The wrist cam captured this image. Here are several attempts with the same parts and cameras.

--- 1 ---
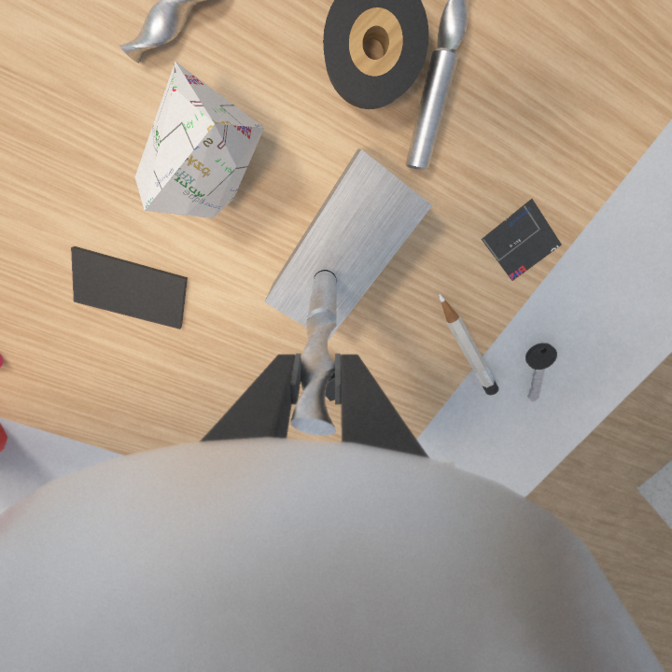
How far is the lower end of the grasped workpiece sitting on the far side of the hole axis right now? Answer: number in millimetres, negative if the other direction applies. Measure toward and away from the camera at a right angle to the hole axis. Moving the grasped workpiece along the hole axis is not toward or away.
0.0

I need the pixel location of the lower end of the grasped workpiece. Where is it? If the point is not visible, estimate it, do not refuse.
[325, 281]

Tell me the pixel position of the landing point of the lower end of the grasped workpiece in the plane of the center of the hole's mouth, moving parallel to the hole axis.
[325, 281]

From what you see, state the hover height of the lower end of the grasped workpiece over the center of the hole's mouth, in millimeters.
0.7

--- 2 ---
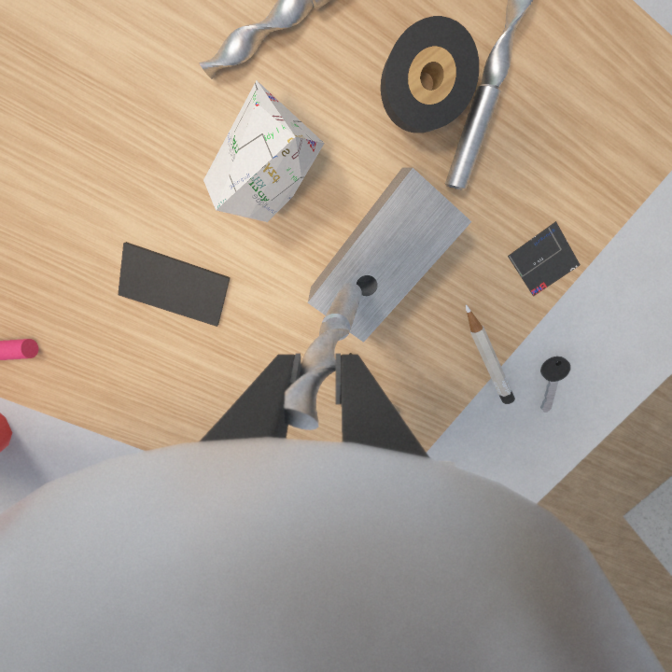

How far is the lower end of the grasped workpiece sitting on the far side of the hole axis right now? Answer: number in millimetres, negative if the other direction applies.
-2.5

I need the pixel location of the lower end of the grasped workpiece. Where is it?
[350, 292]

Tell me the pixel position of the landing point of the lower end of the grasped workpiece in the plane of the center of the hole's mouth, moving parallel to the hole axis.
[349, 284]

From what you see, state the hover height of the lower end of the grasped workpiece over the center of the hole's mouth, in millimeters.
14.0

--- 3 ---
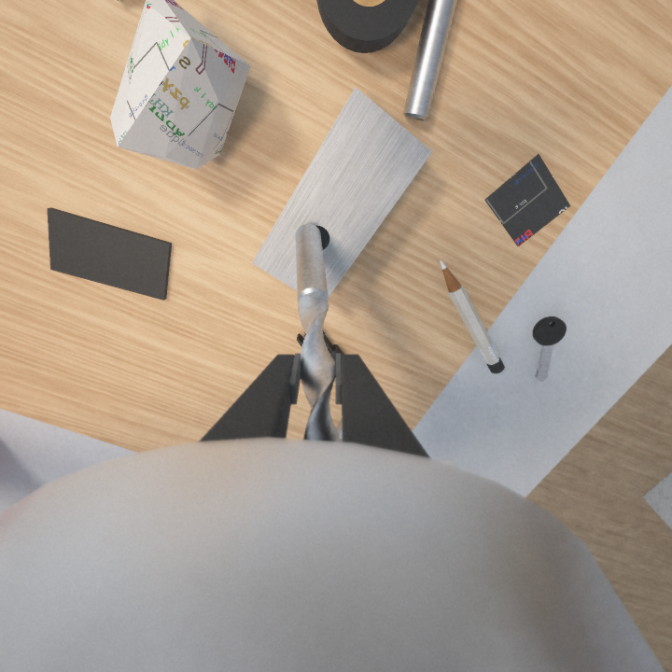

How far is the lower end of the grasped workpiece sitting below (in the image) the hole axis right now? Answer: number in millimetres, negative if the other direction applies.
-2.6

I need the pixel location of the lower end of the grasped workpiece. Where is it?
[308, 234]

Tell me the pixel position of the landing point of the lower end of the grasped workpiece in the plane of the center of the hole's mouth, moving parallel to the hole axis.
[308, 233]

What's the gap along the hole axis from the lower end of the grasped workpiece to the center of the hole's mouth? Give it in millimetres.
Hard to tell when looking along the axis: probably 0 to 14 mm. A look from the side would settle it.
